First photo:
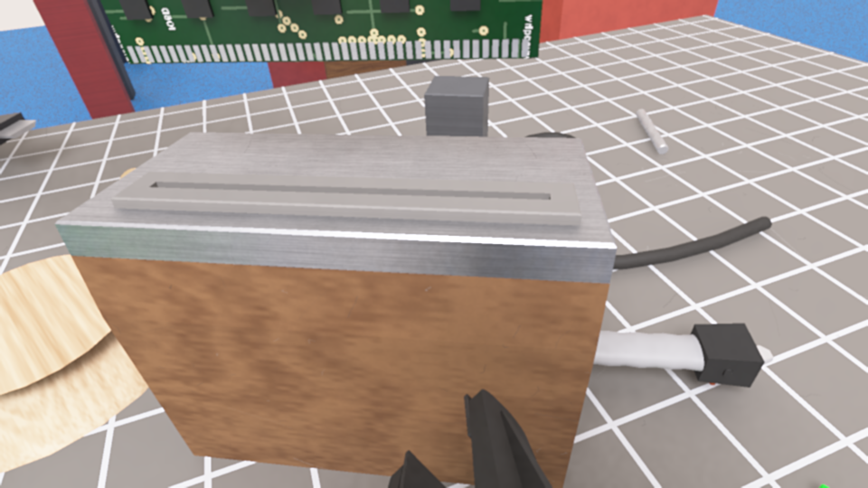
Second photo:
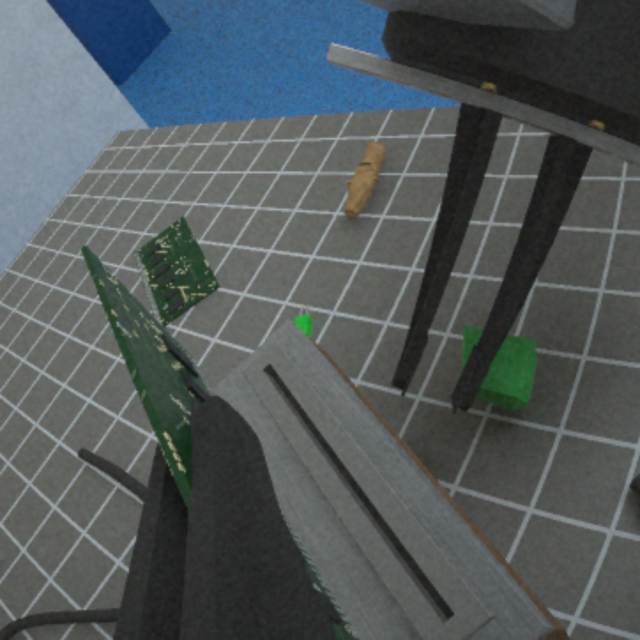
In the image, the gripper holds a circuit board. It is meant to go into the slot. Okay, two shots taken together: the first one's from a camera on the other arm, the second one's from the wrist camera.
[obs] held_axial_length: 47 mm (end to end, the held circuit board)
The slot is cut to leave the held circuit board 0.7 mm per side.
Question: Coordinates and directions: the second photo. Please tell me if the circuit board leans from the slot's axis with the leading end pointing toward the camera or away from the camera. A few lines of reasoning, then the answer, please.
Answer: If it were straight, the circuit board would be seen about 39° from end-on
It's seen about 35° from end-on
Its tail end leans 39 - 35 = 4° toward the camera, so its leading end points away from the camera
Answer: away
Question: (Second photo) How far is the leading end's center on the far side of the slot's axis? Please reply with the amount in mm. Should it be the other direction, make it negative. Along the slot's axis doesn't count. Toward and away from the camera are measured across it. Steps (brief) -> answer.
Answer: The second photo: leading end at [260, 482], slot at [343, 474]
The first photo: leading end at [323, 60], slot at [340, 190]
Let g be the gap along the axis, d the offset away from the second photo's camera, and s the offset downward in the second photo
s ≈ 11.2 mm
In the second photo it looks 14.1 mm out along the axis: 0.54 g + 0.84 d - 0.06 s = 14.1
In the first photo it looks 28.6 mm out along the axis: 0.9 g + 0.01 d + 0.44 s = 28.6
Solving: g = 26.3 mm, d = 0.7 mm
Answer: 0.7
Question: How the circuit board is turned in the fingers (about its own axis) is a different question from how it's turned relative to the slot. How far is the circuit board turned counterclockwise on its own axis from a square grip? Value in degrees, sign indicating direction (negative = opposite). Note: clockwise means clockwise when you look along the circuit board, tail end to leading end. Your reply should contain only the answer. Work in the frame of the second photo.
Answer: 0
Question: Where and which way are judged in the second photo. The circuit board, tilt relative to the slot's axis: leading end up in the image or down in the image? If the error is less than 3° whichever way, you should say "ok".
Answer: down
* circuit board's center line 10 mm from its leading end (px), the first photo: [313, 12]
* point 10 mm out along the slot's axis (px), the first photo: [334, 149]
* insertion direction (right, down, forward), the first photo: [0.03, 0.84, 0.54]
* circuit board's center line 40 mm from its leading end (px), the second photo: [158, 395]
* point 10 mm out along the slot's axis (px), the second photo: [325, 462]
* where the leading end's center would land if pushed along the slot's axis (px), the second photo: [318, 511]
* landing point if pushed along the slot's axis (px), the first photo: [339, 170]
